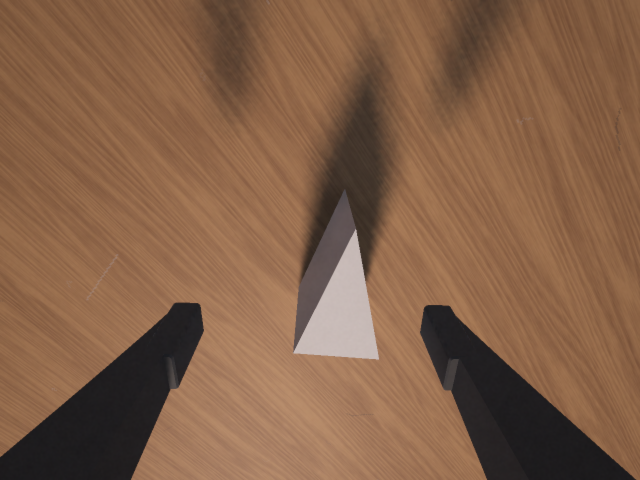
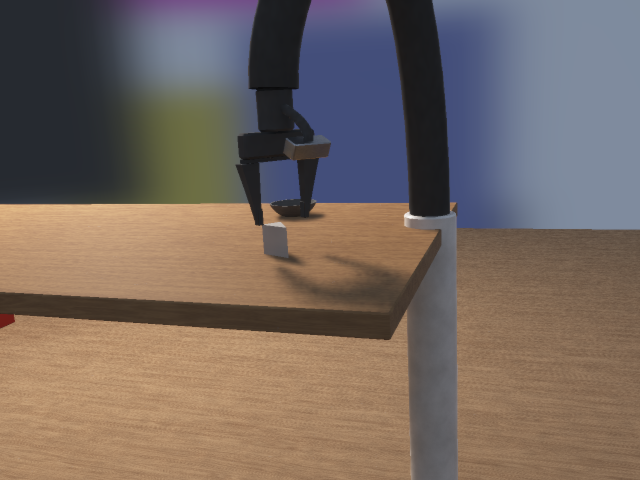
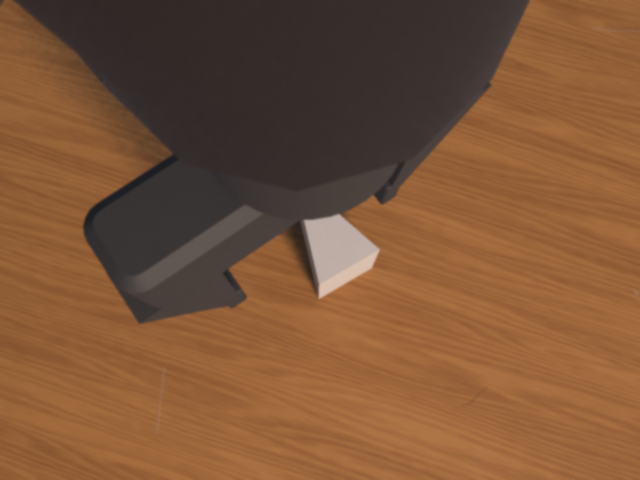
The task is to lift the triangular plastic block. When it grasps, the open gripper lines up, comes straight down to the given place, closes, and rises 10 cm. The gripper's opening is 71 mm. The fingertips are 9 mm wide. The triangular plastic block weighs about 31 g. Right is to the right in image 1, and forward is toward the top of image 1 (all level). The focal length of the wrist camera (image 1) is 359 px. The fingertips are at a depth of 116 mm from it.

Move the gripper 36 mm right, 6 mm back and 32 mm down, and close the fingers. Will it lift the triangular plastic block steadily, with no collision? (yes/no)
no

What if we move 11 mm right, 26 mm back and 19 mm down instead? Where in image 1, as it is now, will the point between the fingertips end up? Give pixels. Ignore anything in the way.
(340, 343)

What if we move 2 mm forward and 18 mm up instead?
(312, 351)

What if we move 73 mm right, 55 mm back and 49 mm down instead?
(457, 348)

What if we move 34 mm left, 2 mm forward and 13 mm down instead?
(218, 291)

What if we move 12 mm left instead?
(276, 318)

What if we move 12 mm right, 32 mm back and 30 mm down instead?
(342, 337)
